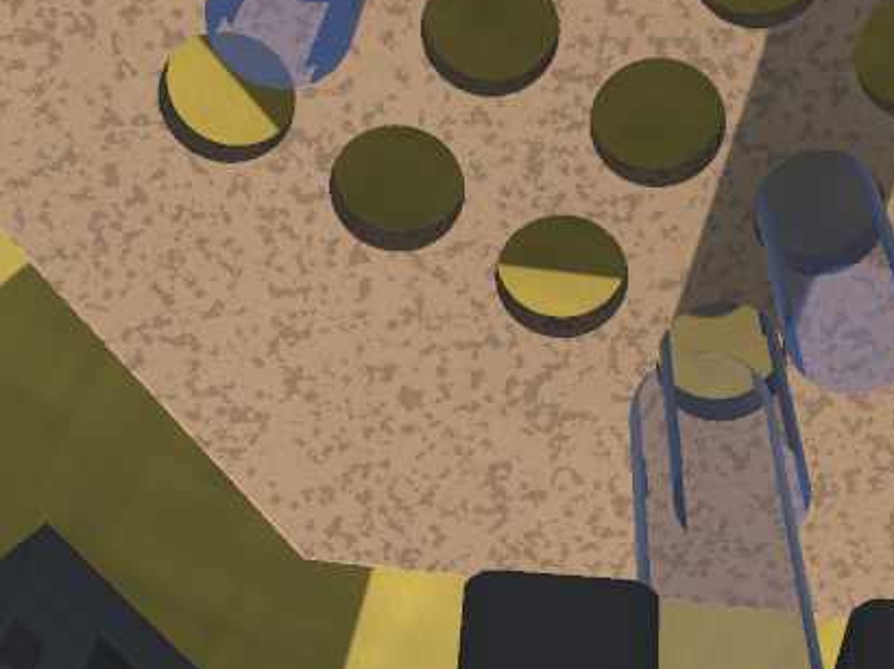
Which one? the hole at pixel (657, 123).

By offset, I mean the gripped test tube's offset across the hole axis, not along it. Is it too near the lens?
No
